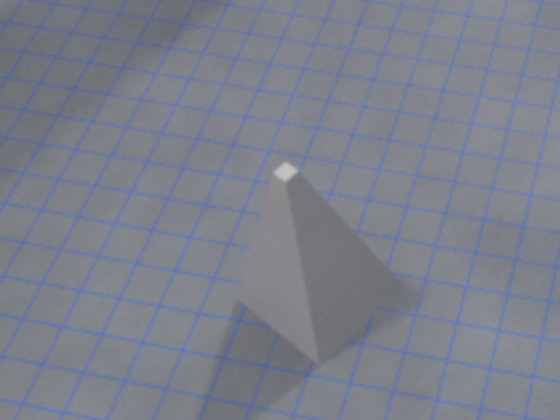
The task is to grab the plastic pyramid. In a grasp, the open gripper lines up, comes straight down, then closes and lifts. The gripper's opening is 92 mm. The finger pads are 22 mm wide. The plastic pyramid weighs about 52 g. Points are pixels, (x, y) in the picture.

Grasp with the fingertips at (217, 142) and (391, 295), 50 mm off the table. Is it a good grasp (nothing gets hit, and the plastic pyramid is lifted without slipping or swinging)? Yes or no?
Yes
